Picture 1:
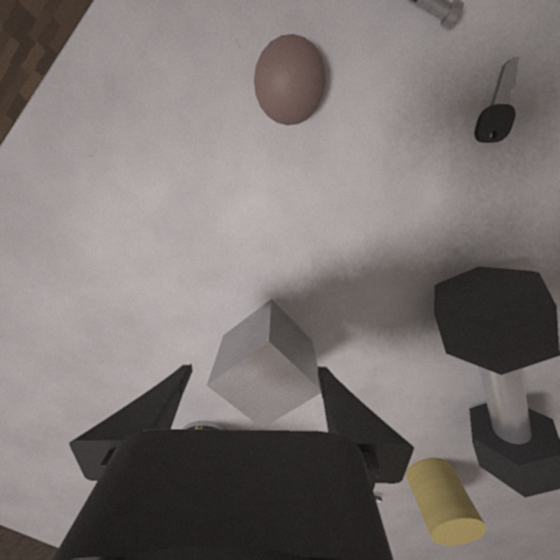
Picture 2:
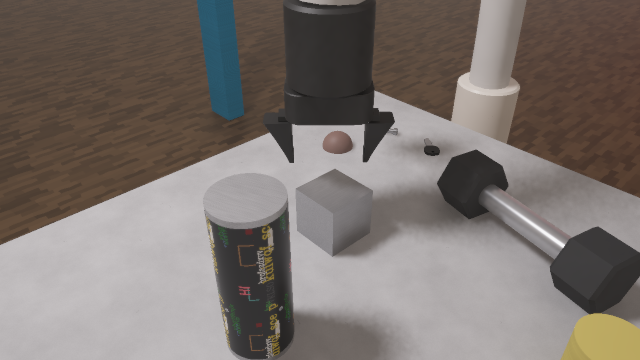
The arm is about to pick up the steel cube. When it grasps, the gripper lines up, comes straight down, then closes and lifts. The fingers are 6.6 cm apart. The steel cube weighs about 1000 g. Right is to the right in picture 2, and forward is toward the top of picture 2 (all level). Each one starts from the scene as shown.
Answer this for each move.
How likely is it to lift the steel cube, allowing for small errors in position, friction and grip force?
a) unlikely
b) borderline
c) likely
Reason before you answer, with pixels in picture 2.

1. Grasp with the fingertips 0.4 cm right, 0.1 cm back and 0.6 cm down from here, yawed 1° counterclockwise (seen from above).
Open fingertips: [298, 167] and [366, 166]
Their height above the table: 5.8 cm
Way in: clear.
Between the pads: nothing. They close 0.7 cm short of it.
Answer: a

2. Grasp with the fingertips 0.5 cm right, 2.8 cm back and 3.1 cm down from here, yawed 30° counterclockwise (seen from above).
Open fingertips: [302, 215] and [362, 194]
Their height above the table: 3.3 cm
Way in: clear.
The fingers overlap it by 1.8 cm from their tips.
Width at the pads: 5.2 cm
Once gripped, the pads press on it about 10° from head-on.
Weight: about 1000 g
Center of mass: [333, 211], 0.1 cm horizontally from the middle of where it's gripped
The pads can hold that.
Answer: c

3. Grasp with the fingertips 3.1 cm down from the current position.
Open fingertips: [295, 188] and [361, 187]
Their height above the table: 3.3 cm
Way in: clear.
The fingers overlap it by 1.8 cm from their tips.
They meet a corner or a slope.
That's too steep for friction to hold.
Answer: a

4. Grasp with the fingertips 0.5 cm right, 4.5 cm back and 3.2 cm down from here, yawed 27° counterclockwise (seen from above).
Open fingertips: [302, 227] and [365, 206]
Their height above the table: 3.2 cm
Way in: a finger hits the steel cube at [367, 192].
Answer: a

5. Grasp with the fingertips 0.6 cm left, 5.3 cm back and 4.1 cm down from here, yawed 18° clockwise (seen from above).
Open fingertips: [289, 223] and [357, 237]
Their height above the table: 2.3 cm
Way in: clear.
The fingers overlap it by 2.8 cm from their tips.
They meet a corner or a slope.
That's too steep for friction to hold.
Answer: a

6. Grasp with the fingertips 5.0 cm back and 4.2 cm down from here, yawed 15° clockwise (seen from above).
Open fingertips: [294, 222] and [363, 234]
Their height above the table: 2.2 cm
Way in: clear.
The fingers overlap it by 2.9 cm from their tips.
They meet a corner or a slope.
That's too steep for friction to hold.
Answer: a

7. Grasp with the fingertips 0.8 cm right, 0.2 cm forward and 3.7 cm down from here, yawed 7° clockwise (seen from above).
Open fingertips: [303, 189] and [369, 194]
Their height above the table: 2.7 cm
Way in: clear.
The fingers overlap it by 2.4 cm from their tips.
They meet a corner or a slope.
That's too steep for friction to hold.
Answer: a

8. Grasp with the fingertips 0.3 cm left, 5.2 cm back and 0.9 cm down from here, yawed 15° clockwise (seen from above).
Open fingertips: [290, 195] and [362, 207]
Their height above the table: 5.5 cm
Way in: clear.
Between the pads: nothing. They close 0.4 cm short of it.
Answer: a
